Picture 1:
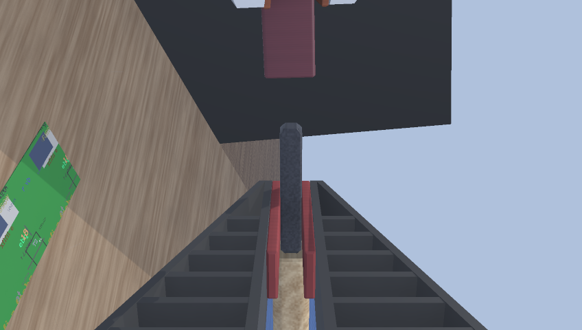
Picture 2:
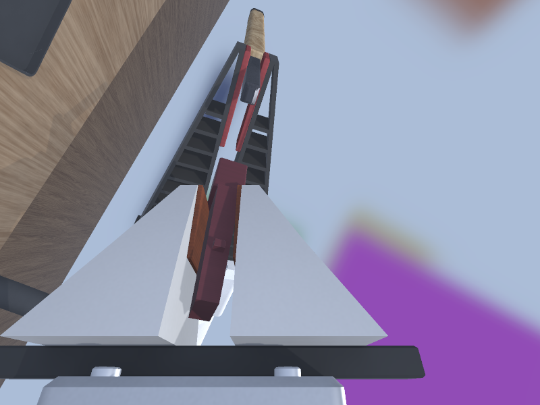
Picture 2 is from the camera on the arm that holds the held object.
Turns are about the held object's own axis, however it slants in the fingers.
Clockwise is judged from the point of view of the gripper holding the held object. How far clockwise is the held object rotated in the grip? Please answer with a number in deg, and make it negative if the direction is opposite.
20

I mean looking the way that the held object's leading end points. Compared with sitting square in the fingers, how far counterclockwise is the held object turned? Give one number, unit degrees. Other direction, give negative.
-20

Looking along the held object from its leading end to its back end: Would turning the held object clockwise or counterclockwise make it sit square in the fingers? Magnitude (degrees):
Clockwise, 20°

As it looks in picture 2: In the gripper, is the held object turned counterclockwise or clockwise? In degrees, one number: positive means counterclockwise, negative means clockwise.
-20
